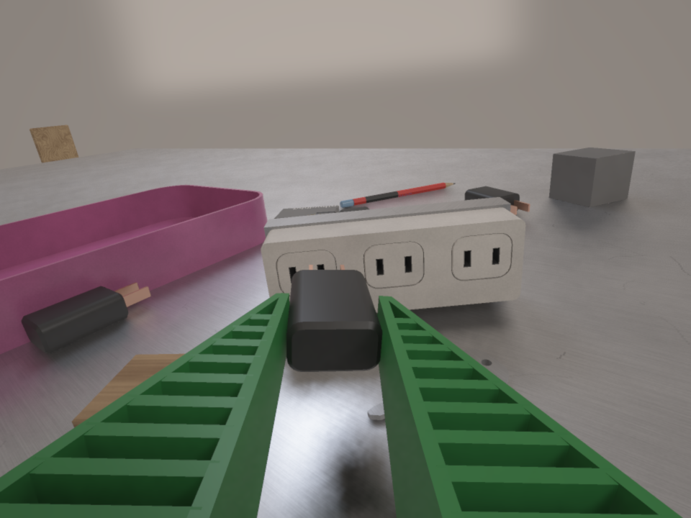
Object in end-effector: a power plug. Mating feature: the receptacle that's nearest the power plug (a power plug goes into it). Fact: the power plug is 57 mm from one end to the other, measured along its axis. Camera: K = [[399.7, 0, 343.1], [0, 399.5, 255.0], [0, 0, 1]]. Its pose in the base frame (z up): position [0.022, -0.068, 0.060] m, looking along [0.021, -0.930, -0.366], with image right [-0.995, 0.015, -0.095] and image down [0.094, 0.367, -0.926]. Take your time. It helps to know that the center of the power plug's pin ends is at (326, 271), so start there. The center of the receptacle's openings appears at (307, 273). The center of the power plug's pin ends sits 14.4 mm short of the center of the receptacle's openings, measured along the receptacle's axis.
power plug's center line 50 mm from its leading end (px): (333, 336)
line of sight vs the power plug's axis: 22 degrees
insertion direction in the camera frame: [-0.01, -0.37, 0.93]
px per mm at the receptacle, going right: 2.2
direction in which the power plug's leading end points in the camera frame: [-0.08, -0.34, 0.94]
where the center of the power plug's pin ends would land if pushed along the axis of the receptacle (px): (327, 258)
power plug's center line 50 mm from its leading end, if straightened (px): (321, 340)
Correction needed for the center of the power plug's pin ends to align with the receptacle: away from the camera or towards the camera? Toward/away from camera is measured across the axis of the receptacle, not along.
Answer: away
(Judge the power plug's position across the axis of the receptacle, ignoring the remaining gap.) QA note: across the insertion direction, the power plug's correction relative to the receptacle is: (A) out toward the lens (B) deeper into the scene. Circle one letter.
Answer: B
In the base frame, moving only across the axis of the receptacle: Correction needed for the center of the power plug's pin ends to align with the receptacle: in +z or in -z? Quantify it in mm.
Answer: -z, 6.5 mm
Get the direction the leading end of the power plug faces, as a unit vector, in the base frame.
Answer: [0.07, -1.00, -0.02]
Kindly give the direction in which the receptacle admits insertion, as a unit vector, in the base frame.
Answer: [0.00, -1.00, 0.00]
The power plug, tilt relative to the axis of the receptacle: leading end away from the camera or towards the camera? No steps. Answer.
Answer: away
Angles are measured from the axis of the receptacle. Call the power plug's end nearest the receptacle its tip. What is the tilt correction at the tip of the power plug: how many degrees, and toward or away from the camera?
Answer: 2° toward the camera
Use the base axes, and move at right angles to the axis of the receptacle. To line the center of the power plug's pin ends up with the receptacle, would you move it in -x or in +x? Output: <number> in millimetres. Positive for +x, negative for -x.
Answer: 9.7
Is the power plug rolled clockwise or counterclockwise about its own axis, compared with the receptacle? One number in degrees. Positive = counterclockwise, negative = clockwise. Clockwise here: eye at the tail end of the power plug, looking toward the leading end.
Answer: -8
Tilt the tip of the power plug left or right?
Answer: Right
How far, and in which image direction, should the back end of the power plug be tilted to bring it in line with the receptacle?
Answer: 4° to the left
